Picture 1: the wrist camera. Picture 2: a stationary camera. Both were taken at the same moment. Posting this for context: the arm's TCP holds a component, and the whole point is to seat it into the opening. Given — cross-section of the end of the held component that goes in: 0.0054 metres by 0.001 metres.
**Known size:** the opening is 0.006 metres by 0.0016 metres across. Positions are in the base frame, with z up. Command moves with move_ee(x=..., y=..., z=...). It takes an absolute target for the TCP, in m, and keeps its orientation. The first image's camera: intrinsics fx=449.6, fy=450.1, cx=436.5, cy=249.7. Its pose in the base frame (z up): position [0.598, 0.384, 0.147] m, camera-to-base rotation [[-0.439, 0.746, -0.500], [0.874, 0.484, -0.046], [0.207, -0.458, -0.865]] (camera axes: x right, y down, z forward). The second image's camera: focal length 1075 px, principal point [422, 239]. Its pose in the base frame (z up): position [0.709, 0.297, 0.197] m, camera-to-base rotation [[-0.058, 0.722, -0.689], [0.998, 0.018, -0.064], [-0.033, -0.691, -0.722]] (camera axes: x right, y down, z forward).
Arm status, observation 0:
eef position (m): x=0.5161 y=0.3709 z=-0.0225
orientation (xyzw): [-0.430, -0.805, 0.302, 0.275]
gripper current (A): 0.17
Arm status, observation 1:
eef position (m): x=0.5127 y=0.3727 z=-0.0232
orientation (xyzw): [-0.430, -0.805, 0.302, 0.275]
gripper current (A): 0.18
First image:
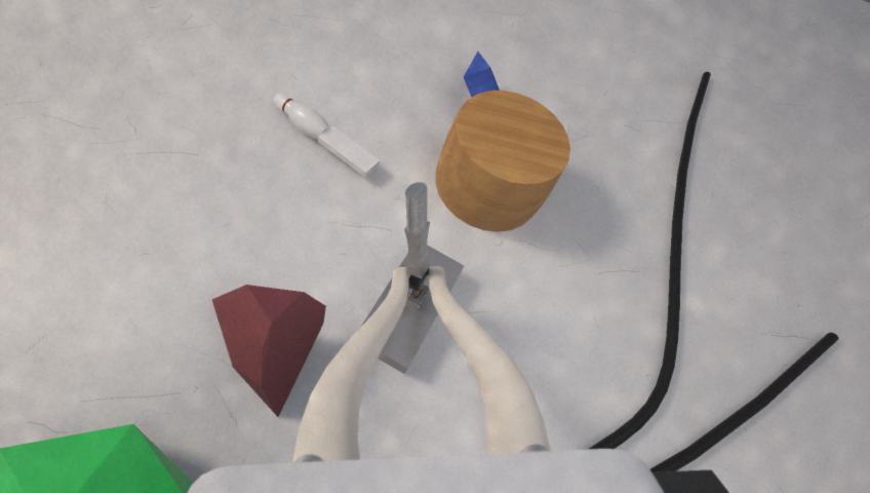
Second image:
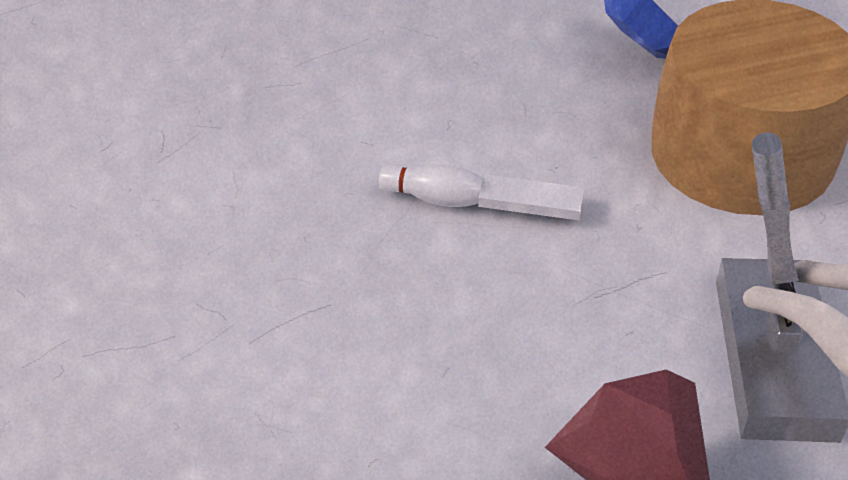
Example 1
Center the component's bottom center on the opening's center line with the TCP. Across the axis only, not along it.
move_ee(x=0.5129, y=0.3727, z=-0.0232)
